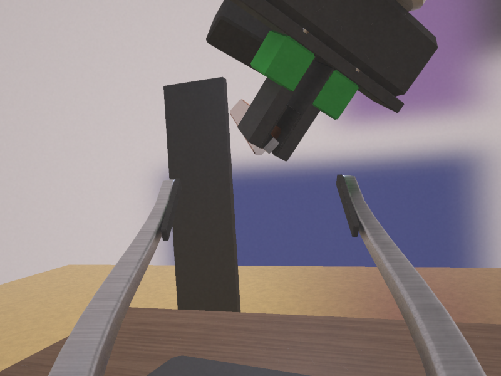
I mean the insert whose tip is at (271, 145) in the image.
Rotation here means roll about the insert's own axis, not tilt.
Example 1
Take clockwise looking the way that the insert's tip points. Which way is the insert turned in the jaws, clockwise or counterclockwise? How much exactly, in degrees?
Counterclockwise, 12 degrees
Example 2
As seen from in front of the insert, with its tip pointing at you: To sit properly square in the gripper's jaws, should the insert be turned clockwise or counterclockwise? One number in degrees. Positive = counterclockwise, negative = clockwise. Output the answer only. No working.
+12
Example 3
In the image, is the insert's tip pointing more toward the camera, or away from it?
Toward
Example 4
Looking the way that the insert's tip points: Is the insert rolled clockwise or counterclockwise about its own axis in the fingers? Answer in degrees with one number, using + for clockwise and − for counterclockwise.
-12
